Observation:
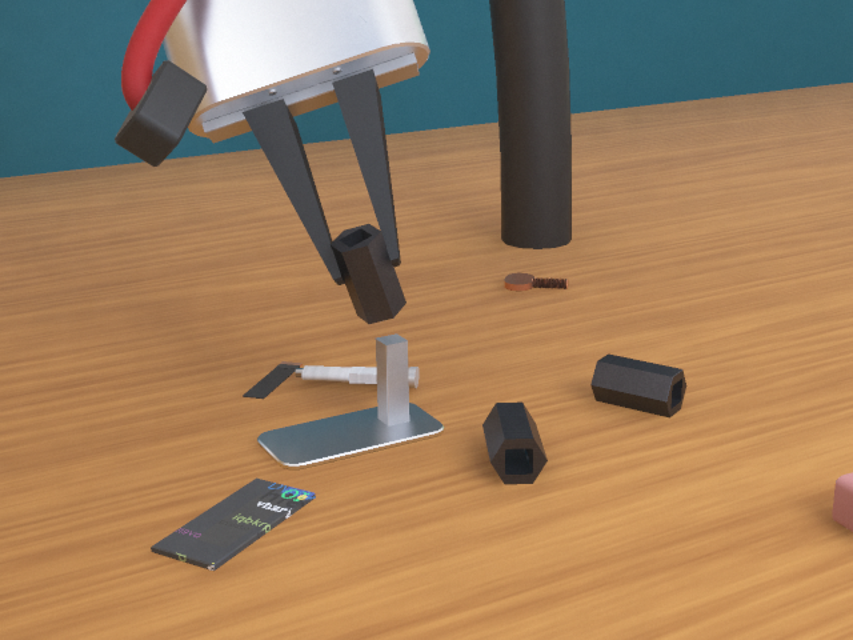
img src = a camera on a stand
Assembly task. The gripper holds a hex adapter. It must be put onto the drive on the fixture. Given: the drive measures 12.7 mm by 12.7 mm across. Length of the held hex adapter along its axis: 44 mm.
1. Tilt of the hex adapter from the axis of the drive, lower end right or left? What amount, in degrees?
16° right

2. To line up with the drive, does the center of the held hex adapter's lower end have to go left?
no

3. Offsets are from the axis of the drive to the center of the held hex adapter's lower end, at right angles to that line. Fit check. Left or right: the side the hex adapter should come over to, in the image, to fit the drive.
Right

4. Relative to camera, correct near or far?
Near

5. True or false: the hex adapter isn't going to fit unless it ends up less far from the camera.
True

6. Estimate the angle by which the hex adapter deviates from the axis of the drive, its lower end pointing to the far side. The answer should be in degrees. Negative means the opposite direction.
13

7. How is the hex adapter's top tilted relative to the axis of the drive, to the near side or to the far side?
near side
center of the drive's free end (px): (391,339)
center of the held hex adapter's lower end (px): (381,309)
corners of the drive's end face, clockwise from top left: (374,338), (396,333), (408,341), (386,345)
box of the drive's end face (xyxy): [374, 333, 408, 345]
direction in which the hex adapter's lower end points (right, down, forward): [0.28, 0.81, 0.52]
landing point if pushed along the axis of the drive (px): (382,332)
